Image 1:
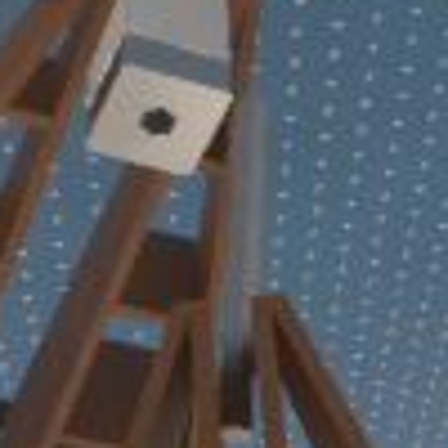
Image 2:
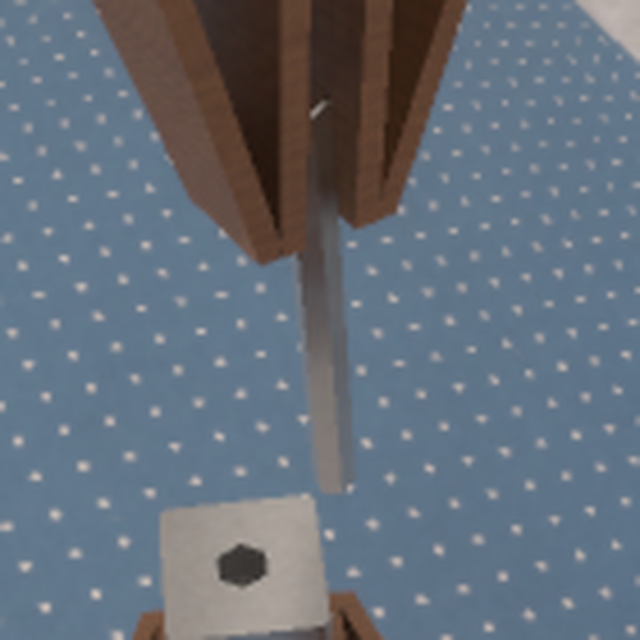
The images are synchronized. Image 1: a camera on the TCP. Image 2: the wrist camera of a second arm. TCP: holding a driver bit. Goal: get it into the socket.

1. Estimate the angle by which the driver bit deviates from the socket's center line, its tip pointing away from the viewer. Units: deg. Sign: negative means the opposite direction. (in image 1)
-6

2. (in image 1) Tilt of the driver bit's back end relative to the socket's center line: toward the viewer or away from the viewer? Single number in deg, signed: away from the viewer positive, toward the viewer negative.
6

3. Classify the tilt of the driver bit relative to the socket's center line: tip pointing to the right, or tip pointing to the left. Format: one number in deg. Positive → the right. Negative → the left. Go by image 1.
5

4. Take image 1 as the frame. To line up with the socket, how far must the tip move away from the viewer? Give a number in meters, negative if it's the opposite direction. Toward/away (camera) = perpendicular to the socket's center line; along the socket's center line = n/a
0.0029

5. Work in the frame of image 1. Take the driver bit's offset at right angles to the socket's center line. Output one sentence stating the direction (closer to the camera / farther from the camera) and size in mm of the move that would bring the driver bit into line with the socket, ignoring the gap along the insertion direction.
Move it 2.9 mm farther from the camera.

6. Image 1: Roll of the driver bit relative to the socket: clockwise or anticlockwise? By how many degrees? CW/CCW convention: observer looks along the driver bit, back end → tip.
Can't tell exactly from this view: somewhere between 5° clockwise and 25° anticlockwise. A closer look or another angle would help.
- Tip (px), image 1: (251, 104)
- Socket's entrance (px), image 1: (157, 121)
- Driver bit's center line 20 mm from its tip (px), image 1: (242, 268)
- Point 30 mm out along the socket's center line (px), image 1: (158, 357)
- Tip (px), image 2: (334, 479)
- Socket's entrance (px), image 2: (242, 565)
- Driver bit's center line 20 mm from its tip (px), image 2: (319, 301)
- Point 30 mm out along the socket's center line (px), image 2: (205, 240)
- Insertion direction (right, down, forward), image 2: [0.07, 0.55, 0.83]
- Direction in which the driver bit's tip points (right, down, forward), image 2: [0.10, 0.44, 0.89]
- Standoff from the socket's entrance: 0.0011 m
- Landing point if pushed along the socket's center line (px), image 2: (334, 489)
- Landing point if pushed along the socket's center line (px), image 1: (251, 96)

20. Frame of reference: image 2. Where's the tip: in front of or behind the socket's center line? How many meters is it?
Behind, 0.0066 m

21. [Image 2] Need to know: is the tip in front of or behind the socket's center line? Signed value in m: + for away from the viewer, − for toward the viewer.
0.0066
